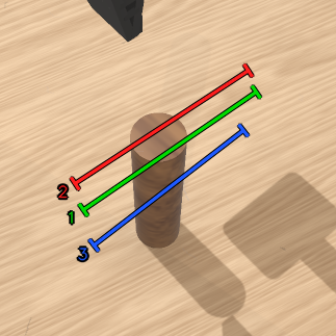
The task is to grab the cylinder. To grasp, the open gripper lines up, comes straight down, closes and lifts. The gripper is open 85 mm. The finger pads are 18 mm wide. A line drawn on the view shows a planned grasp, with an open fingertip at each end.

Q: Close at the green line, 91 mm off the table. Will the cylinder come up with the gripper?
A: No
